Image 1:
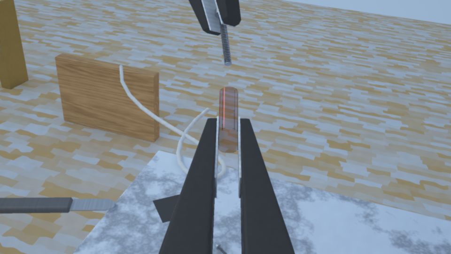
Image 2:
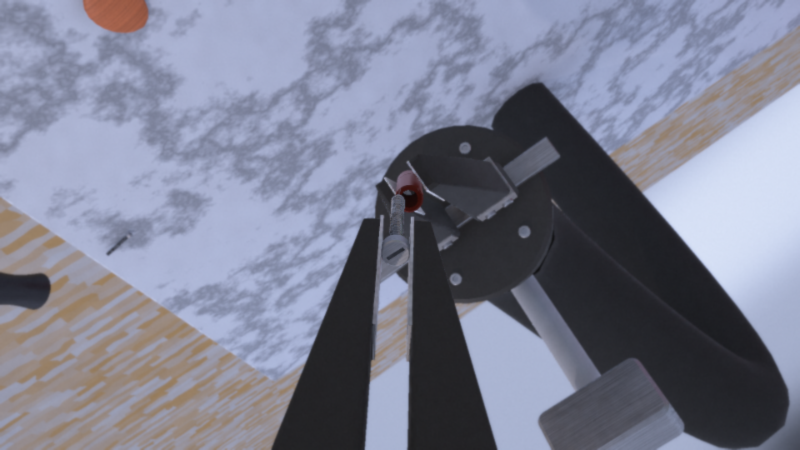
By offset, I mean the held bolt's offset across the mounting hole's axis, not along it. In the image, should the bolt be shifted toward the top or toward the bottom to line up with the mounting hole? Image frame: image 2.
Toward the bottom
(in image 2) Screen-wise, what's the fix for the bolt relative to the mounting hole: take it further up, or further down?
Take it further down on the screen.
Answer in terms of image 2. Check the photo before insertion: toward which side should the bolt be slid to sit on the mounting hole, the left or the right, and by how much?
The right, 2 mm
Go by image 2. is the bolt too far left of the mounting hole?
yes
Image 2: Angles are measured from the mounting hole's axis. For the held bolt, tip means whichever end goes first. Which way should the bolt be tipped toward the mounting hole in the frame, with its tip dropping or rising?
dropping
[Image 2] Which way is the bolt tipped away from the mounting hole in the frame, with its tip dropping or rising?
rising
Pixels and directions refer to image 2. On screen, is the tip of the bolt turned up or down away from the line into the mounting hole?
up
